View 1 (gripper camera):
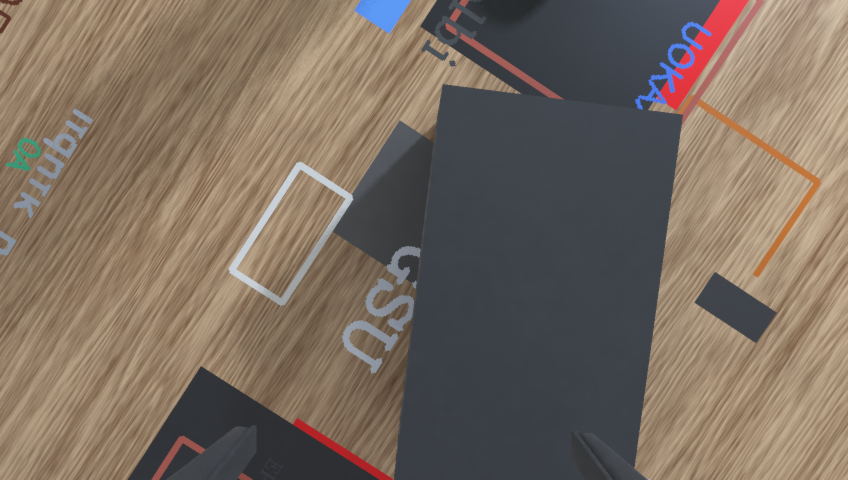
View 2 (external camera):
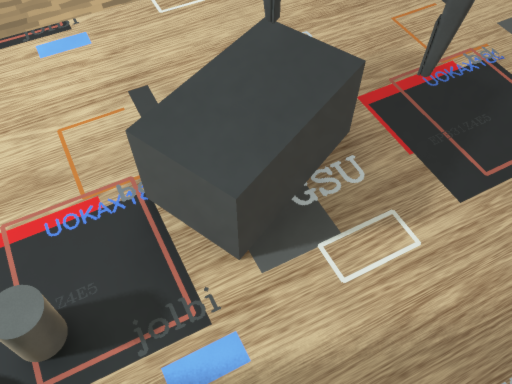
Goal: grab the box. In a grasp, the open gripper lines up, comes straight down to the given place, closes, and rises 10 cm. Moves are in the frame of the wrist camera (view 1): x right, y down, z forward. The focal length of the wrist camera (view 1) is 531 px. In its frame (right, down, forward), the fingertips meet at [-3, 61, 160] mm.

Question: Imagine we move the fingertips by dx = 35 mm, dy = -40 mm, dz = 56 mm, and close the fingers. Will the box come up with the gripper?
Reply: No

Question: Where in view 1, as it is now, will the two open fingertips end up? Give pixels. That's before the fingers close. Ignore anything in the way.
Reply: [387, 287] and [619, 292]

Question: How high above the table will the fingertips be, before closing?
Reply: 43 mm
